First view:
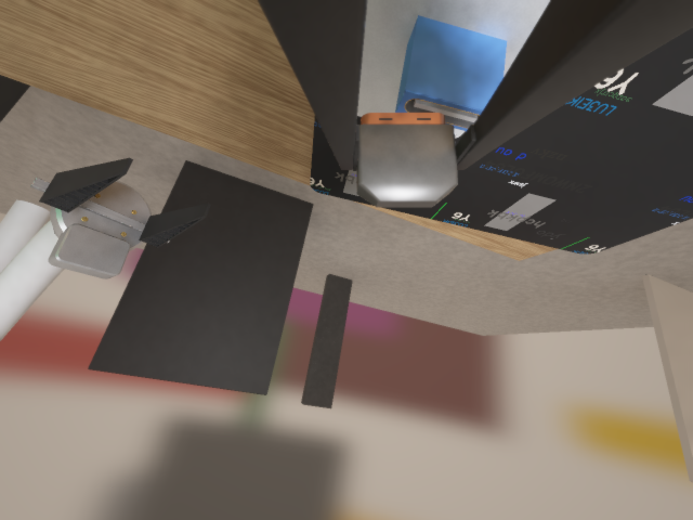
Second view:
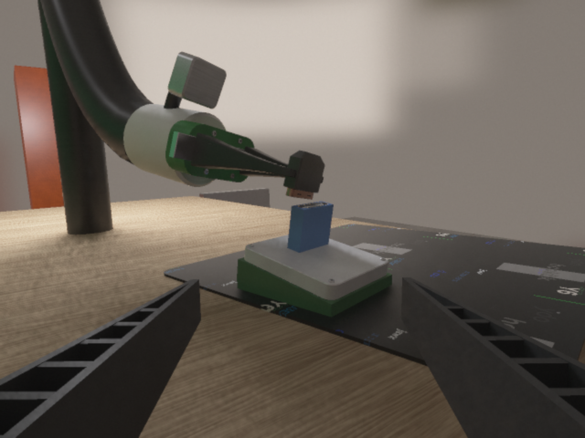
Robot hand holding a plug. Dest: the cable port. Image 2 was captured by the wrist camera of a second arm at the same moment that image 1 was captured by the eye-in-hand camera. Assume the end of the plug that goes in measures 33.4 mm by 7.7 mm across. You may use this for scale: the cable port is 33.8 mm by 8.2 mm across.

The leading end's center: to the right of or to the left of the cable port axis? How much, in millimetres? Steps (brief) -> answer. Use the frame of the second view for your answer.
Leading end at (299, 197), cable port at (313, 205)
Gap along the axis ≈ 7.8 mm
Pushed straight in, it lands at (298, 207)
Its miss has a component of 14.6 px left
Scale that way ≈ 1.22 px/mm
Offset = 14.6 / 1.22 = 12.0 mm
Final answer: 12.0 mm left
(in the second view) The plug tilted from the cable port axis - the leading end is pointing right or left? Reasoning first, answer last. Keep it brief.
Leading end at (299, 197)
30 mm back along its center line: (308, 160)
If it were straight, that would be at (303, 160)
The difference has a component of 4.9 px right
At about 1.28 px/mm, that's 4.9 / 1.28 = 3.8 mm
Its back end leans asin(3.8 / 30) = 7° that way, so its leading end points left
Final answer: left
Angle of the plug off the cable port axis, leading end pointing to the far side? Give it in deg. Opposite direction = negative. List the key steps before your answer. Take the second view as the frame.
If it were straight, the plug would be seen about 78° from end-on
It's seen about 86° from end-on
Its back end leans 86 - 78 = 8° to the far side, so its leading end points to the near side
Final answer: -8
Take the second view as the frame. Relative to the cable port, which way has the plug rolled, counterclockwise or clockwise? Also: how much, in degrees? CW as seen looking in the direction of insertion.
7° counterclockwise
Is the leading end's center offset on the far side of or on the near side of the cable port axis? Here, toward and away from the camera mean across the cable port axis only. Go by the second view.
near side
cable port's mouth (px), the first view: (445, 114)
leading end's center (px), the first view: (402, 118)
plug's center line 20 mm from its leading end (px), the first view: (404, 165)
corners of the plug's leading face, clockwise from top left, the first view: (361, 112), (447, 112), (440, 124), (360, 124)
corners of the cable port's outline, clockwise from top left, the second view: (296, 206), (321, 201), (329, 204), (303, 208)
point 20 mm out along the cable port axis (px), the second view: (316, 181)
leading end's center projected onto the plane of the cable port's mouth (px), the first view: (405, 101)
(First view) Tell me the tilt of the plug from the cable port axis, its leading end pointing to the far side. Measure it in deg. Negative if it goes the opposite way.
-4
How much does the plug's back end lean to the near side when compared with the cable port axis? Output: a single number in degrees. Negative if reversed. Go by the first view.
-4
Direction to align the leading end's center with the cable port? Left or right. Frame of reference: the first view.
right
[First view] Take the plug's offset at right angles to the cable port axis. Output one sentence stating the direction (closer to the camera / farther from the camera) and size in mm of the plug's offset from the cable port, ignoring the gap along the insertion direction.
The plug is 6.0 mm closer to the camera.
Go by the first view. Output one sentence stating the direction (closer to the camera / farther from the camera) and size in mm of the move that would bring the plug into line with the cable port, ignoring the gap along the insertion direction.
Move it 6.0 mm farther from the camera.
